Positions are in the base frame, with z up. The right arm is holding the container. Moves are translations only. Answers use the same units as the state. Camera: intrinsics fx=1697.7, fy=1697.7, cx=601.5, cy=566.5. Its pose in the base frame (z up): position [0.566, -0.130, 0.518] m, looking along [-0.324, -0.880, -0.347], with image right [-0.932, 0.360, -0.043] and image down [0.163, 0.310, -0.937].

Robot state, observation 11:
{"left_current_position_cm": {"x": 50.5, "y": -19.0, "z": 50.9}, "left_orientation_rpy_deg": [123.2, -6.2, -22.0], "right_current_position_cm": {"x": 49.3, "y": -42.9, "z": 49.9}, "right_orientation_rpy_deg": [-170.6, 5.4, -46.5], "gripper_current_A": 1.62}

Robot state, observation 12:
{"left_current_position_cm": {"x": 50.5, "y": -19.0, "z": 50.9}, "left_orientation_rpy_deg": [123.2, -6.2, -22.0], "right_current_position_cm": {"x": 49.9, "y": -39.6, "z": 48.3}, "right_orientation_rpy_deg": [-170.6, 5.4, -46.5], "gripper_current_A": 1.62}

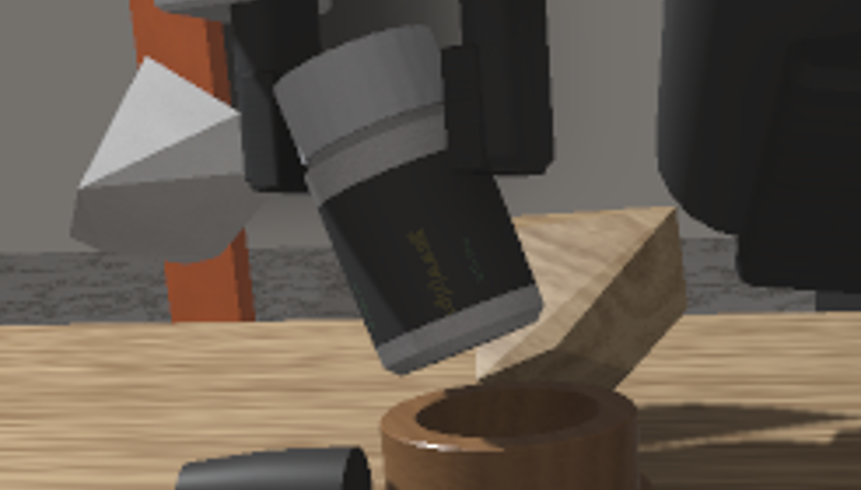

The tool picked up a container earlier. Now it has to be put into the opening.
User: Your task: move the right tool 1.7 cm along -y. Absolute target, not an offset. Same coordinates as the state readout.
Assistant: {"x": 49.9, "y": -41.3, "z": 48.3}

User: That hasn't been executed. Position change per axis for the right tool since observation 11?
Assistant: {"x": 0.6, "y": 3.3, "z": -1.6}

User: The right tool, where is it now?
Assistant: {"x": 49.9, "y": -39.6, "z": 48.3}
